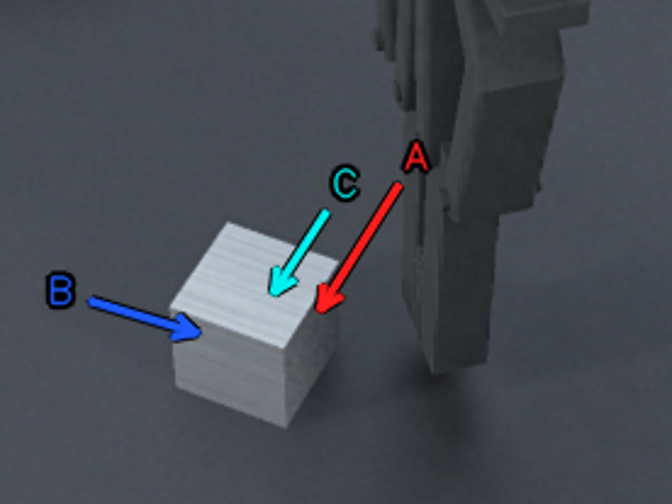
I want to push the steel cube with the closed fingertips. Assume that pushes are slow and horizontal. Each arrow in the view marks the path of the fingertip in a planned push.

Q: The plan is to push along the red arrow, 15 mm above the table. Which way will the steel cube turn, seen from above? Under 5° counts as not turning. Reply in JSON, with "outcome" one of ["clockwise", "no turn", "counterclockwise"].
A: {"outcome": "clockwise"}
